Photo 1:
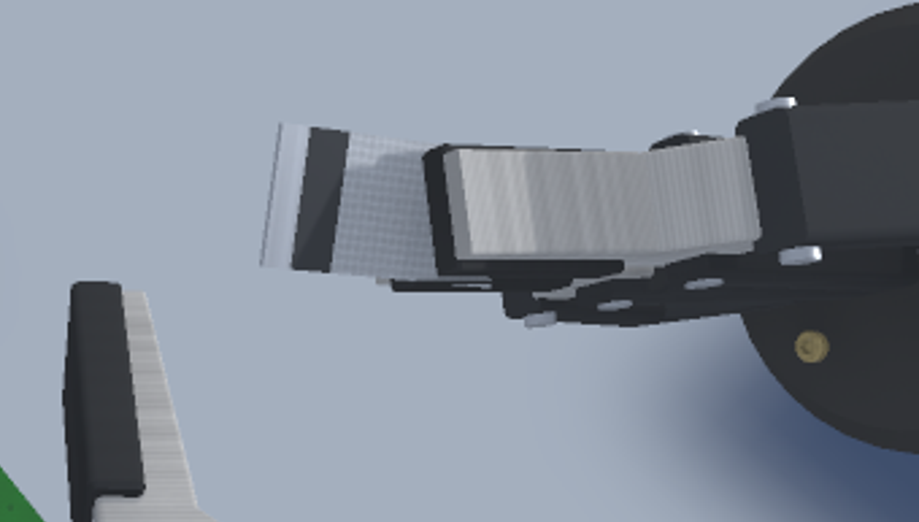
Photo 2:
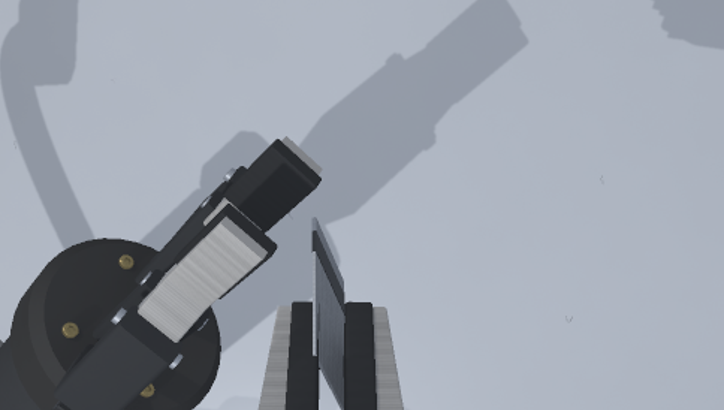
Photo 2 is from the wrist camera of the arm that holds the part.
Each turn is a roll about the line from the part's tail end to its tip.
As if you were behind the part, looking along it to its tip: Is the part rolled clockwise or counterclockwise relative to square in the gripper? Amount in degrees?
18.5 degrees counterclockwise
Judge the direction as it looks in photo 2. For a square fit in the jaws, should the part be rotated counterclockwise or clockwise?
clockwise
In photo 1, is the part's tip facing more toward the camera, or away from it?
toward
